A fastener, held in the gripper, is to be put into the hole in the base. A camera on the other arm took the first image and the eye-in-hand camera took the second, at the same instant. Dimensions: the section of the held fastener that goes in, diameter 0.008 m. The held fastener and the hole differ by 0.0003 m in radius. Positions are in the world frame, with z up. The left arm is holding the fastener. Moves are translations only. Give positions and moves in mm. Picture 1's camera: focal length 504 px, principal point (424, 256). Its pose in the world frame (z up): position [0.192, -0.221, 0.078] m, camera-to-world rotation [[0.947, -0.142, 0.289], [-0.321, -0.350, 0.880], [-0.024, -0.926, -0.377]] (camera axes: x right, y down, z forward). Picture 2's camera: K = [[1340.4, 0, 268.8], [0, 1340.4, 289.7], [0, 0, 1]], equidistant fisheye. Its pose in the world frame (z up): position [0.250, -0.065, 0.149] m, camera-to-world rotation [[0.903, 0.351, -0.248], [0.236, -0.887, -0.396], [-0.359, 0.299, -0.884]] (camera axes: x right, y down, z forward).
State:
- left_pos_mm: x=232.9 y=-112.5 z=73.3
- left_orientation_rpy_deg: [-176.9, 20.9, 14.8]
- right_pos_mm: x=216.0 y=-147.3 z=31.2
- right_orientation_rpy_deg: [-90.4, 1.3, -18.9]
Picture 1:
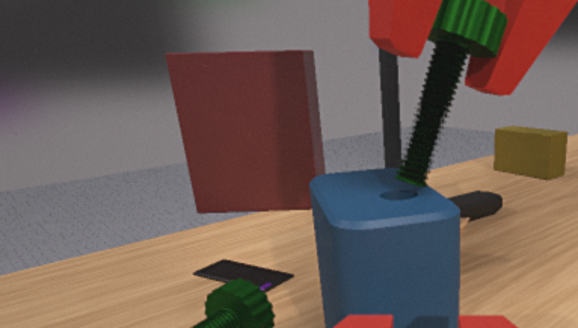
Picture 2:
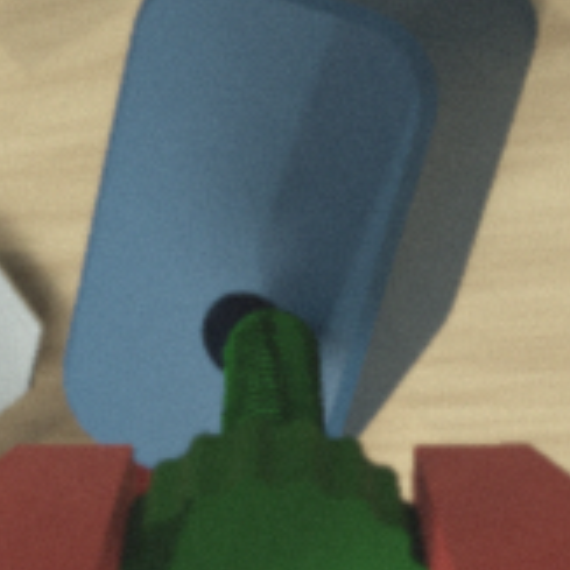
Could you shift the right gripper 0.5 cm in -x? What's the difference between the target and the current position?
x=-5.0 y=0.0 z=0.0
